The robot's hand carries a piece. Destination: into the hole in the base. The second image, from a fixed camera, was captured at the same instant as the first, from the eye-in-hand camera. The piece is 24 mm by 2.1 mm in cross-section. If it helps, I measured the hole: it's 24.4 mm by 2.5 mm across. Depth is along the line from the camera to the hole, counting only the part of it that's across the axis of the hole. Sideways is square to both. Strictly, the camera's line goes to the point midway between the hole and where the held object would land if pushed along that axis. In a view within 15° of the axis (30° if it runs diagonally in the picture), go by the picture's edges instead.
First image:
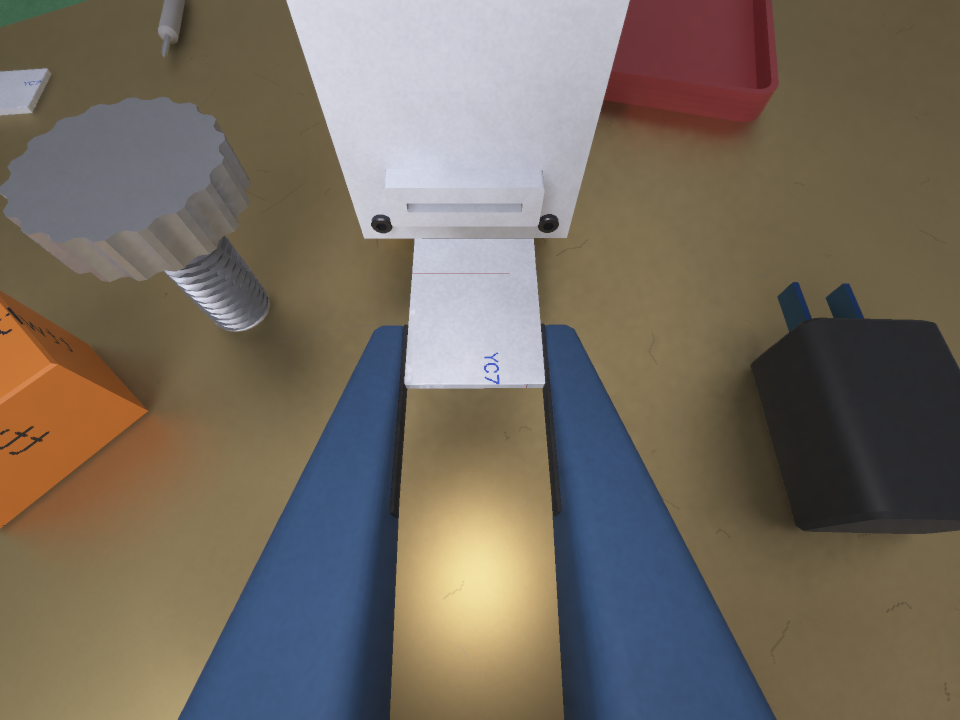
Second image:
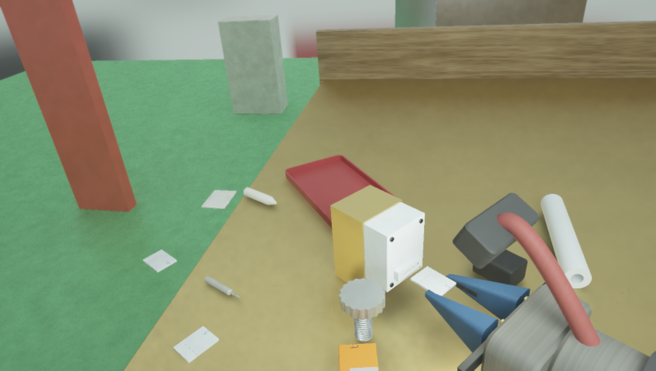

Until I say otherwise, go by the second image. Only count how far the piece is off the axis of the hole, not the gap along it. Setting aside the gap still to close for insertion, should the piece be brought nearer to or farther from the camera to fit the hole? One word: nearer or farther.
nearer
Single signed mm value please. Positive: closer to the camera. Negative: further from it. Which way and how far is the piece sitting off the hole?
-1.7
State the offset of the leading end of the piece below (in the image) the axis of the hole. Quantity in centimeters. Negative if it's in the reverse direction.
-0.12
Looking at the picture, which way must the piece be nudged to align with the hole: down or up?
Down
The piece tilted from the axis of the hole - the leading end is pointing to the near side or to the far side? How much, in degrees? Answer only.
0°
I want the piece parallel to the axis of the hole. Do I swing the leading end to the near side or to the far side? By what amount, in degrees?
0°
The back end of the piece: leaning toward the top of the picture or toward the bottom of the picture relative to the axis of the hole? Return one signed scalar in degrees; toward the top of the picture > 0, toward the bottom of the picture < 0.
0
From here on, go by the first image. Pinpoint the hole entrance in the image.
(464, 208)
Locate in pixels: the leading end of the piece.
(474, 241)
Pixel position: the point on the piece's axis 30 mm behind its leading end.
(474, 375)
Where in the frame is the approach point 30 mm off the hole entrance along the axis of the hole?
(463, 330)
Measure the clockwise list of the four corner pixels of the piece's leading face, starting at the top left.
(414, 237), (533, 237), (532, 244), (416, 244)
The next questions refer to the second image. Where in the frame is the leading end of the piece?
(418, 273)
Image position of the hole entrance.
(410, 269)
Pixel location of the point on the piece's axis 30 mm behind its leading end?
(445, 289)
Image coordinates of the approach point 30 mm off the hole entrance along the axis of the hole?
(436, 284)
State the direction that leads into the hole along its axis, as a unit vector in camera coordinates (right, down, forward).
[-0.66, -0.33, 0.68]
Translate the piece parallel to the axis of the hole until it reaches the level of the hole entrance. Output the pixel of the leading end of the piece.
(411, 268)
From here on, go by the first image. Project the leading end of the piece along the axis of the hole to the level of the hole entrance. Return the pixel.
(474, 209)
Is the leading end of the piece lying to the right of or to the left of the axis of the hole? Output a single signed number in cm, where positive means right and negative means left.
0.20
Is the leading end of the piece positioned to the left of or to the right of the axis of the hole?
Right
